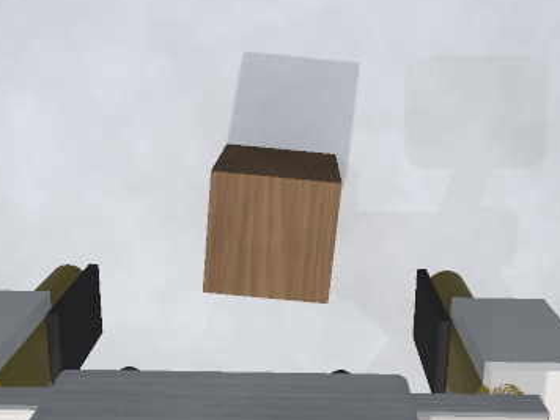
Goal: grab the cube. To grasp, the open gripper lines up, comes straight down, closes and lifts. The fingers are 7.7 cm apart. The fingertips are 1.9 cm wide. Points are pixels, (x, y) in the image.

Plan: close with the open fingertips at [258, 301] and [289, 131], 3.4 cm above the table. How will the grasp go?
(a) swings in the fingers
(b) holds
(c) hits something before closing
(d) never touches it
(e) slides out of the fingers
b
